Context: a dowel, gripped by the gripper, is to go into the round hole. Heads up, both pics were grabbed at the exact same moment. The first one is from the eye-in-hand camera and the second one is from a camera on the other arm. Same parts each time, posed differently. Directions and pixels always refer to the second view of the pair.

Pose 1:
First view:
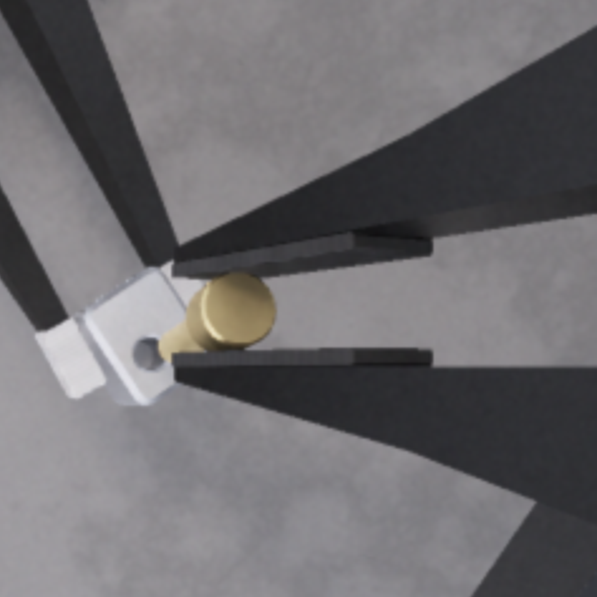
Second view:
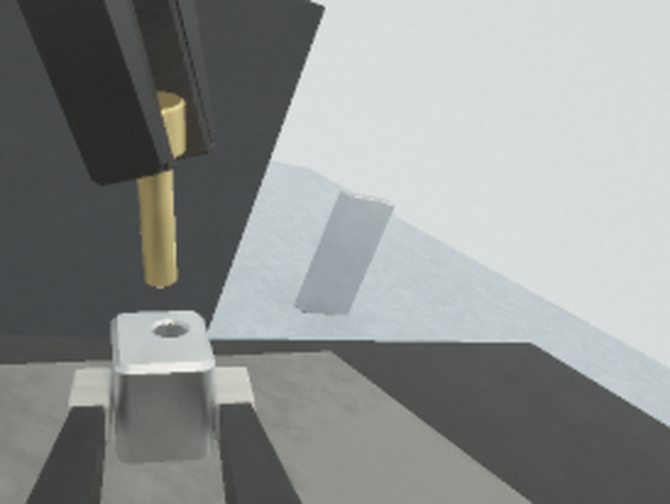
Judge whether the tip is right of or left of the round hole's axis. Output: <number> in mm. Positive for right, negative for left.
-1.8
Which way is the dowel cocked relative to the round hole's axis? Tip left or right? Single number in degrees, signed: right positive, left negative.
+3
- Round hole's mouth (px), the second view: (170, 328)
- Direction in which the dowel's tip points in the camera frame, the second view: [0.02, 0.84, 0.54]

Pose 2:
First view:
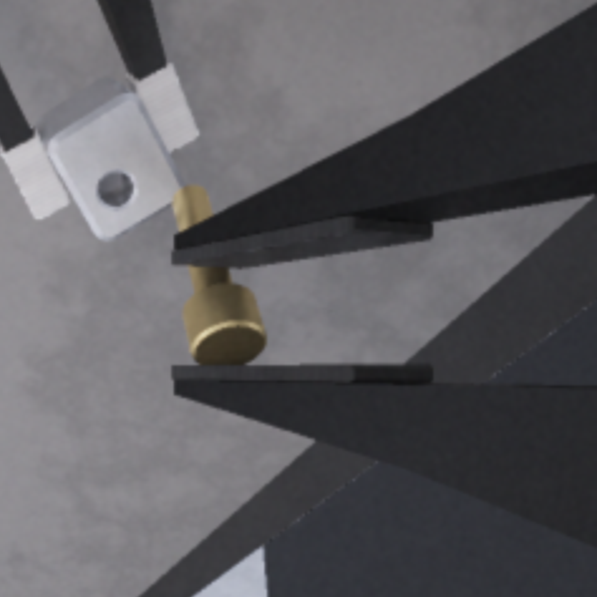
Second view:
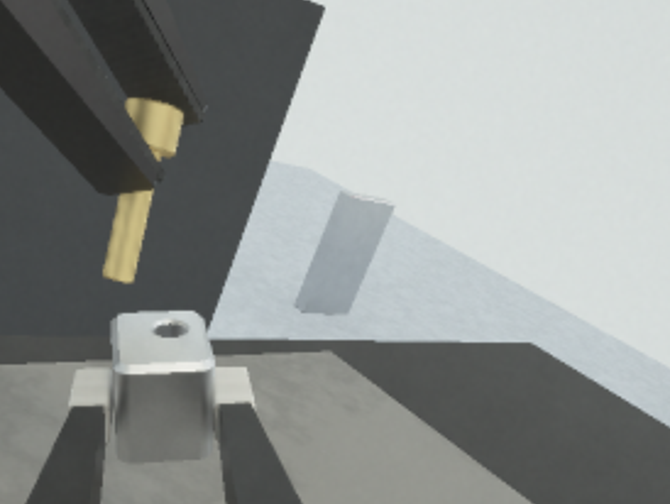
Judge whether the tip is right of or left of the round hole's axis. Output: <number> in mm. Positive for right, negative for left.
-10.6
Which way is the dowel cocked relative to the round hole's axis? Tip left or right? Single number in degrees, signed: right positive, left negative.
-13
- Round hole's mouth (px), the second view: (170, 328)
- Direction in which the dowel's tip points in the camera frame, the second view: [-0.22, 0.97, 0.06]
